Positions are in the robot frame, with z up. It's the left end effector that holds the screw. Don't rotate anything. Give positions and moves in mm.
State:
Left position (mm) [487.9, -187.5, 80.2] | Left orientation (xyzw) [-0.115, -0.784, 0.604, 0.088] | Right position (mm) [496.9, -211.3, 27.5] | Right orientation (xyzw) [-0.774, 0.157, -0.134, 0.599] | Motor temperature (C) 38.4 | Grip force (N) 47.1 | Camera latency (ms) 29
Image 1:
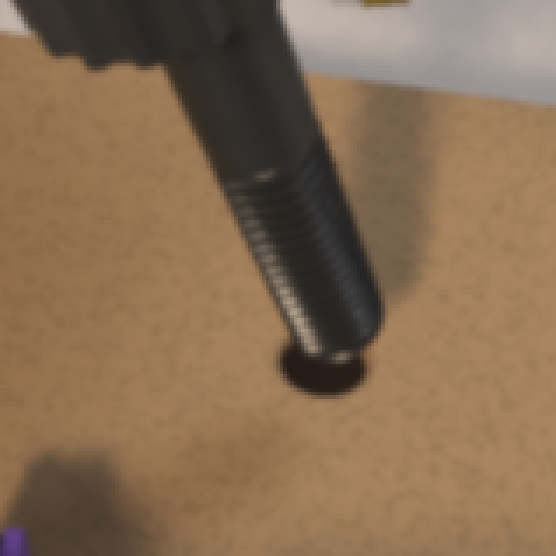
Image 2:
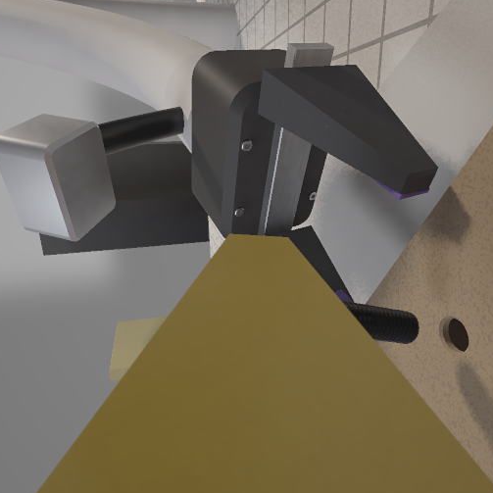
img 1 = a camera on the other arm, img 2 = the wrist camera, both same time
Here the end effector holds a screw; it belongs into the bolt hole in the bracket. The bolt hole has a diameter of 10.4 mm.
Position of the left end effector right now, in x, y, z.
[487.9, -187.5, 80.2]
